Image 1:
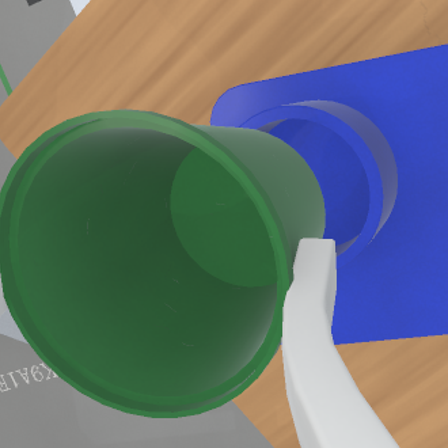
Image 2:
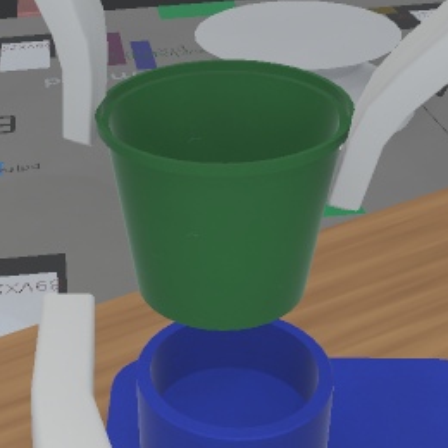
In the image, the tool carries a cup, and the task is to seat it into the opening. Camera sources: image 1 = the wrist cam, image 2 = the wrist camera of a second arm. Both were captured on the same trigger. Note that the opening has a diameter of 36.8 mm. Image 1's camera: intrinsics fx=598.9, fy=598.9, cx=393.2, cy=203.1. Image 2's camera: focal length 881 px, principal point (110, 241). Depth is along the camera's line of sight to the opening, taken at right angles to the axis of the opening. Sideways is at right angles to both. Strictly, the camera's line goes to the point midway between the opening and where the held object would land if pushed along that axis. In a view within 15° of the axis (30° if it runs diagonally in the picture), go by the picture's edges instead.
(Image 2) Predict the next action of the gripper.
Shift the cup 3.0 mm to the right and 1.5 mm toward the viewer. Then slide it straight in.
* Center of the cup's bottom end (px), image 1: (245, 211)
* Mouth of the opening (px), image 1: (296, 193)
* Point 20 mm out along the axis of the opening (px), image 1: (265, 213)
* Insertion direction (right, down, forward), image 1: [0.18, -0.22, 0.96]
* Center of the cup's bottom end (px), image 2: (220, 278)
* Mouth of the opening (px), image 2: (233, 368)
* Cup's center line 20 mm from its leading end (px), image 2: (221, 195)
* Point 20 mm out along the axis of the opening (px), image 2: (235, 294)
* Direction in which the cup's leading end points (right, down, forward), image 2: [0.06, 0.84, 0.54]
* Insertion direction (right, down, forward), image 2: [0.06, 0.84, 0.54]
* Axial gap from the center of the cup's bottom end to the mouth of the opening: 23.0 mm
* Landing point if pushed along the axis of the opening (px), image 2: (219, 363)
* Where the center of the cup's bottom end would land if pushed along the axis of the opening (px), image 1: (284, 189)
